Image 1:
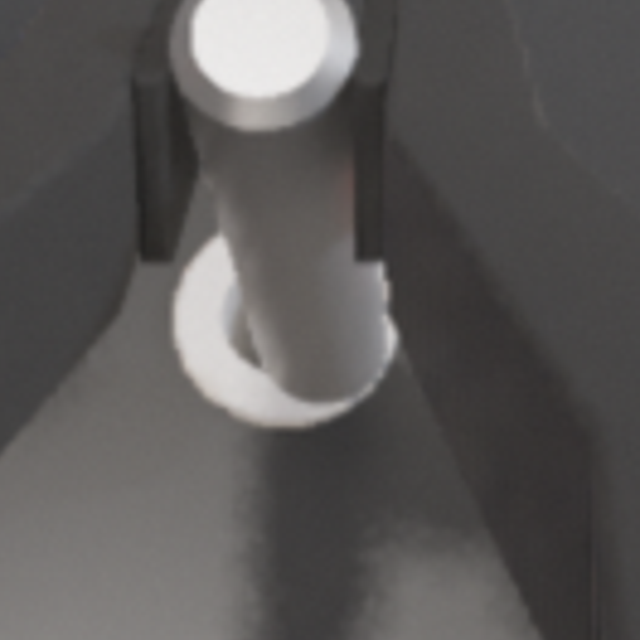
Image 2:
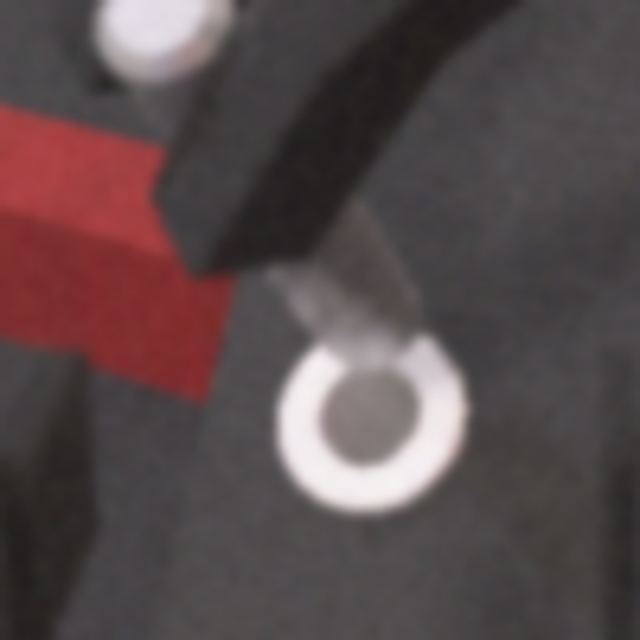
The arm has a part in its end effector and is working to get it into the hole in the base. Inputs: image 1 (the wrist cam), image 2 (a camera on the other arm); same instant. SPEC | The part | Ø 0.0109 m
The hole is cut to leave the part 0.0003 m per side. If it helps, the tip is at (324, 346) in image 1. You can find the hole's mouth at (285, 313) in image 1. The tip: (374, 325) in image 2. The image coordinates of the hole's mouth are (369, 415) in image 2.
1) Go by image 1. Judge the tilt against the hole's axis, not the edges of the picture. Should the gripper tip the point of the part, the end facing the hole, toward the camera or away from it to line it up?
Toward the camera
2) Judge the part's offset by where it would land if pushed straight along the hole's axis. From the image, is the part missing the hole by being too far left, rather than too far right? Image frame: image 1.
No
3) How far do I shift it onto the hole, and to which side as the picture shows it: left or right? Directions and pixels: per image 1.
3 mm to the left
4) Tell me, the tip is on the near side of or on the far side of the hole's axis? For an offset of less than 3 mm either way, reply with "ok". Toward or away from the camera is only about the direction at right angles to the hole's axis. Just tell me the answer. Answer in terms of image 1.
Near side
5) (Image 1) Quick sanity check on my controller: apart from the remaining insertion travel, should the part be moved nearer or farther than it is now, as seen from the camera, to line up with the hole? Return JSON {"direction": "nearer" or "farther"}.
{"direction": "farther"}
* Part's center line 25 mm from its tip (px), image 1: (305, 256)
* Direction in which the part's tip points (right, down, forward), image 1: [0.00, 0.36, 0.93]
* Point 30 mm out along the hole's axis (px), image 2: (268, 321)
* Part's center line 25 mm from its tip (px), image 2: (306, 226)
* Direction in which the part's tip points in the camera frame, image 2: [0.19, 0.32, 0.93]
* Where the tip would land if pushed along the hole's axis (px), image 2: (400, 352)
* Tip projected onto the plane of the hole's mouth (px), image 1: (329, 379)
